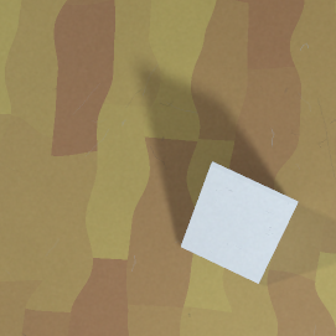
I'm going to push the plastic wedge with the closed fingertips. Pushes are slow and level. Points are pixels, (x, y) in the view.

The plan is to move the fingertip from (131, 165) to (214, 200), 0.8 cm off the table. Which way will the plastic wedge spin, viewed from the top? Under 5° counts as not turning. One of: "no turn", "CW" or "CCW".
no turn
